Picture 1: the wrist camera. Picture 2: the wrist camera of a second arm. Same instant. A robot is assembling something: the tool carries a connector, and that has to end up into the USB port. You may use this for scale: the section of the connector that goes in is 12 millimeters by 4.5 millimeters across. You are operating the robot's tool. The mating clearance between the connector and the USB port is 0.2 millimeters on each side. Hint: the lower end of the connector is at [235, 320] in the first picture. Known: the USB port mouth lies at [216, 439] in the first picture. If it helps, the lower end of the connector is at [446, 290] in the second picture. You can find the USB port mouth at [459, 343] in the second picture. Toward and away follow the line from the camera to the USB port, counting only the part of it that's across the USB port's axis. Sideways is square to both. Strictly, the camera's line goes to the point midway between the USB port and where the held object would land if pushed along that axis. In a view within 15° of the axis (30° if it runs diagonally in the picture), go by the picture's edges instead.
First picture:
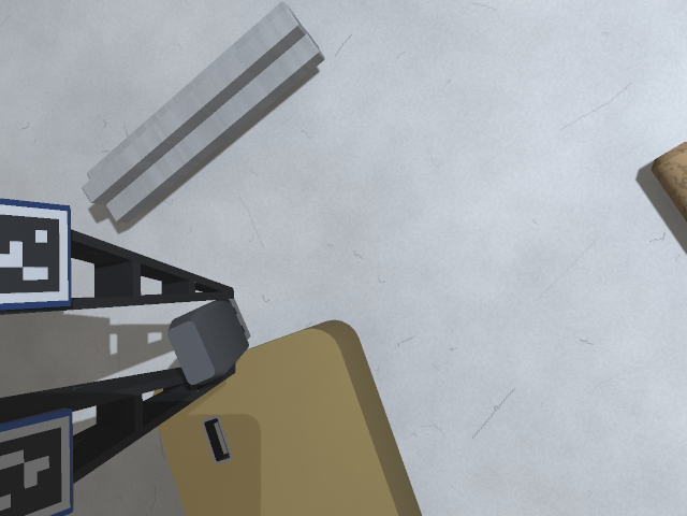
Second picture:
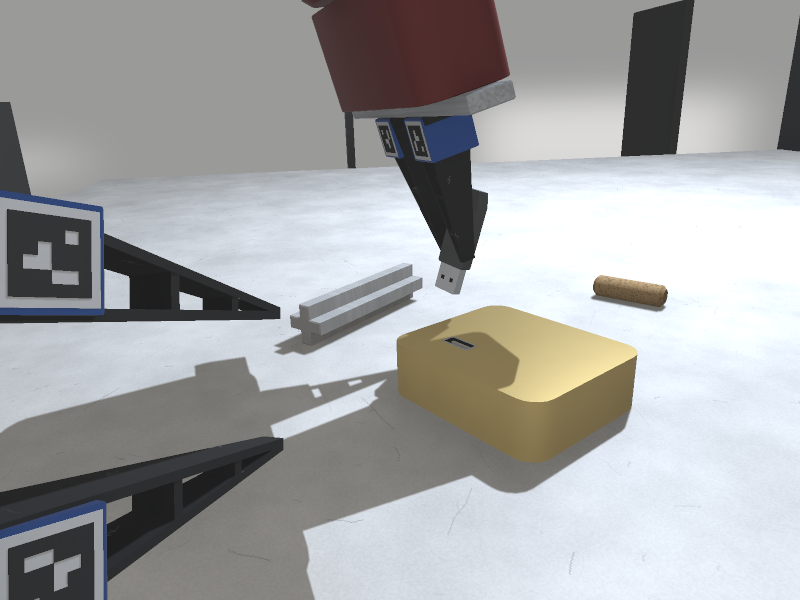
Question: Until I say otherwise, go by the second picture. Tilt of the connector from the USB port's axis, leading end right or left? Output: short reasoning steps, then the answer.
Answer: Leading end at [446, 290]
30 mm back along its center line: [464, 226]
If it were straight, that would be at [446, 225]
The difference has a component of 17.8 px right
At about 2.29 px/mm, that's 17.8 / 2.29 = 7.8 mm
Its tail end leans asin(7.8 / 30) = 15° that way, so its leading end points left
So: Left
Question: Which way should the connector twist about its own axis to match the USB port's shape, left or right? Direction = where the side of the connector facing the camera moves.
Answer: Left
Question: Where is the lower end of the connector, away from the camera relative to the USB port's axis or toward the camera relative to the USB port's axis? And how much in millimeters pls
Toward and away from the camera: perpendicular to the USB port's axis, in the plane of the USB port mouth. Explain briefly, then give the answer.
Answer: The second picture: leading end at [446, 290], USB port at [459, 343]
The first picture: leading end at [235, 320], USB port at [216, 439]
Let g be the gap along the axis, d the offset away from the second picture's camera, and s the offset to the right in the second picture
s ≈ -5.3 mm
In the second picture it looks 23.8 mm out along the axis: 0.92 g + 0.39 d = 23.8
In the first picture it looks -20.1 mm out along the axis: 0.55 g - 0.71 d - 0.44 s = -20.1
Solving: g = 9.4 mm, d = 38.9 mm
So: Away, 38.9 mm
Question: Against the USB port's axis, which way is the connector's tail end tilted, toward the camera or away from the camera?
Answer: Away
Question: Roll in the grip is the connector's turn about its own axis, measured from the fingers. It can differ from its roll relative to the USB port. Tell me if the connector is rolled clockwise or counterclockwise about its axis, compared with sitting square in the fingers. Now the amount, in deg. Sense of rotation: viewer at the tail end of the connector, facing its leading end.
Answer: Counterclockwise, 22°
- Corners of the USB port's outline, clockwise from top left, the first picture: [203, 422], [217, 417], [230, 457], [216, 461]
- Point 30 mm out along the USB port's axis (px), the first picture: [158, 478]
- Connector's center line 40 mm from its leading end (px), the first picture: [199, 346]
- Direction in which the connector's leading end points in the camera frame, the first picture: [-0.01, -0.03, 1.00]
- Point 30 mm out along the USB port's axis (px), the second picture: [459, 270]
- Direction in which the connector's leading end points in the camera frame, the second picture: [-0.24, 0.94, 0.25]
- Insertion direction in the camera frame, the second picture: [0.03, 0.95, 0.33]
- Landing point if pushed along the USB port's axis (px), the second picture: [447, 309]
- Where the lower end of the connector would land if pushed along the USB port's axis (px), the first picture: [249, 316]
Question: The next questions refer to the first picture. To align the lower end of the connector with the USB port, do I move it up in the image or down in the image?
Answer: Down
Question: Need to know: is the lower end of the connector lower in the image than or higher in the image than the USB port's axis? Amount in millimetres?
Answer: Higher, 29.1 mm
